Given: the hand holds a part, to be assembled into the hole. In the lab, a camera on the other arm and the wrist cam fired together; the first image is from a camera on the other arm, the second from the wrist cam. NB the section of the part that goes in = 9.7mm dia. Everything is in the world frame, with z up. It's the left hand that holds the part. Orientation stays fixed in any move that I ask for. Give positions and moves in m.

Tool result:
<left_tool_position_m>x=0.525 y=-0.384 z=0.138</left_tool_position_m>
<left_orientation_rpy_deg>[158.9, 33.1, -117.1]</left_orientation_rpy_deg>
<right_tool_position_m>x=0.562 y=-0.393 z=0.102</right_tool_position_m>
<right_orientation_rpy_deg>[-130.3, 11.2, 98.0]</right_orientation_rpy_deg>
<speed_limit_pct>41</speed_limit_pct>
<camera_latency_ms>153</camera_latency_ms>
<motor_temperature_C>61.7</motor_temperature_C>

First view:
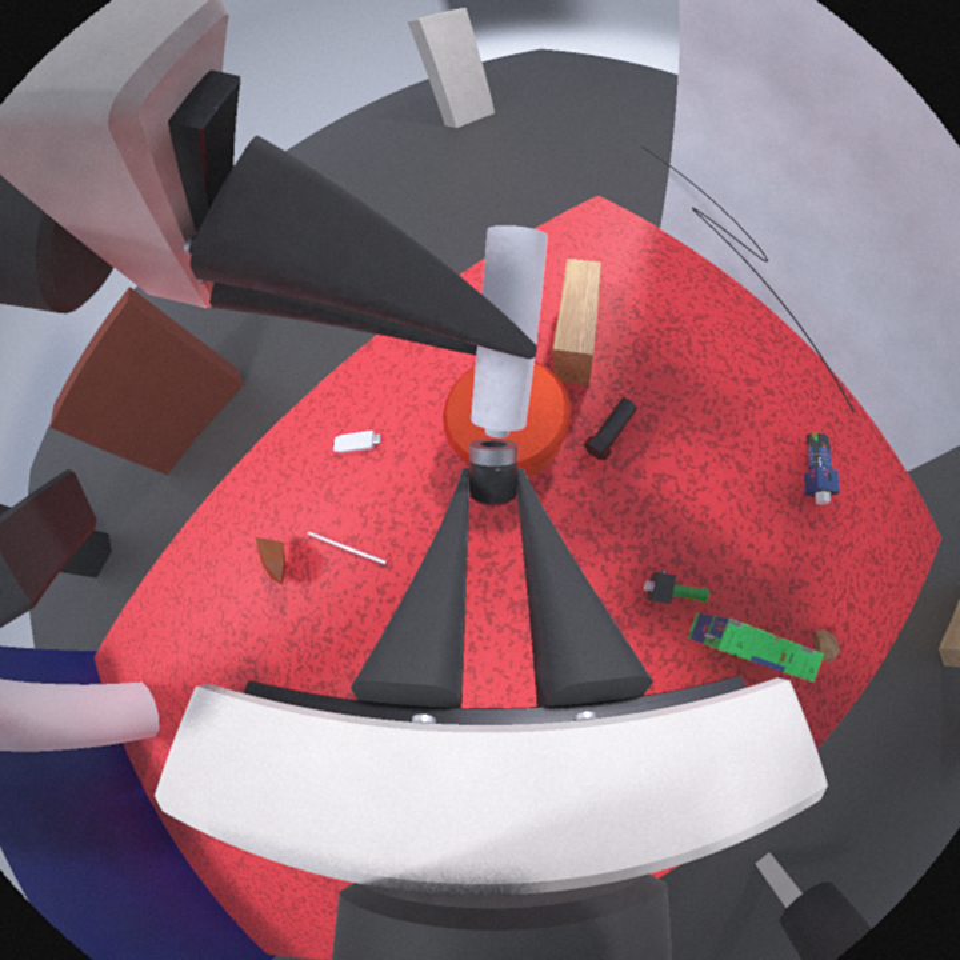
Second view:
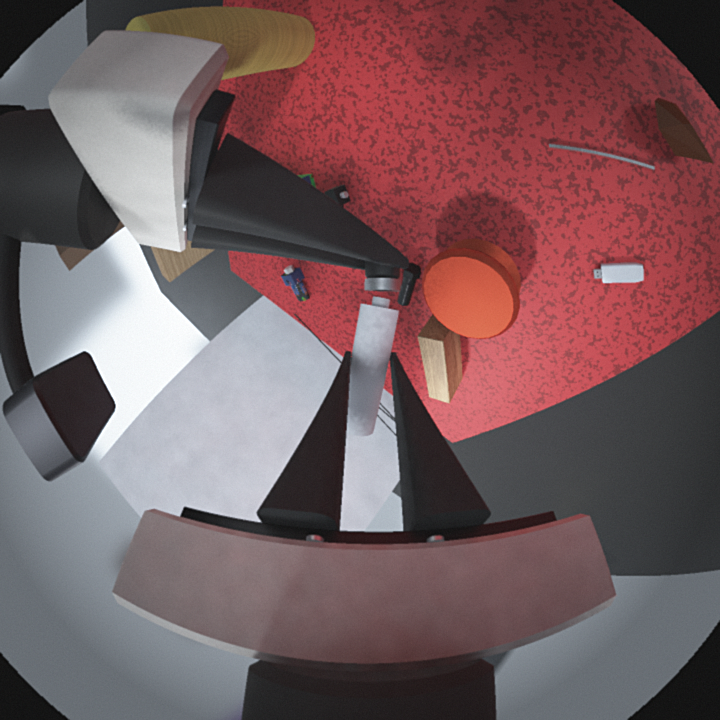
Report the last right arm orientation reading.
[-130.3, 11.2, 98.0]
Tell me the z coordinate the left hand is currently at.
0.138
